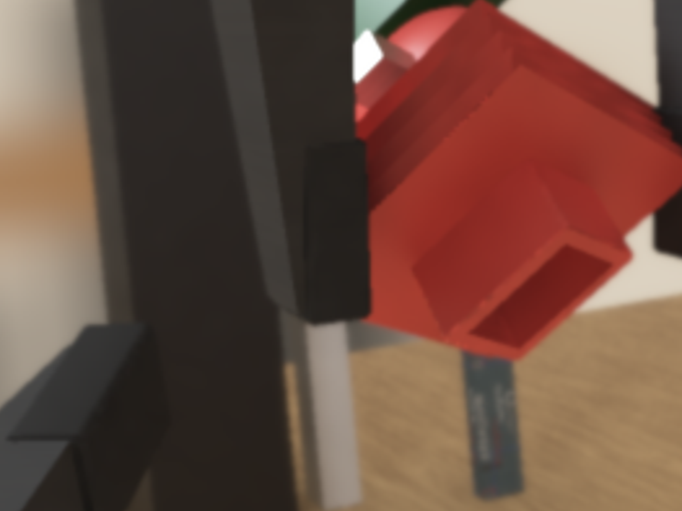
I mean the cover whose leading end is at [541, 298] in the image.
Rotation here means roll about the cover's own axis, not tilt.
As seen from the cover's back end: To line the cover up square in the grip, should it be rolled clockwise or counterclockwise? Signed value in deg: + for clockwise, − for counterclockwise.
30
